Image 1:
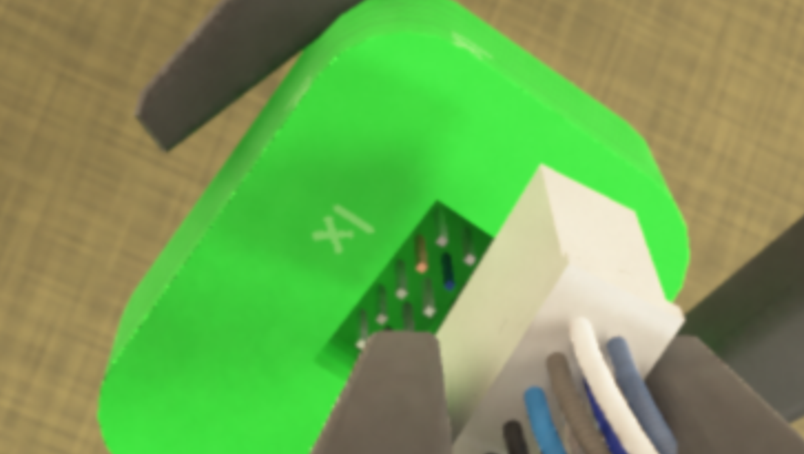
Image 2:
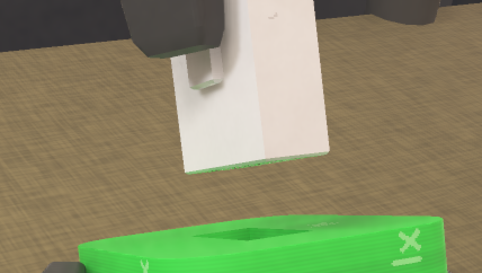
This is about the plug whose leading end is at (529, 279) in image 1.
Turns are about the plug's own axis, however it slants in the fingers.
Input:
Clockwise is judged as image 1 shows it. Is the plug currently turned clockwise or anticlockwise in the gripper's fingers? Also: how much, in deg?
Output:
clockwise, 27°
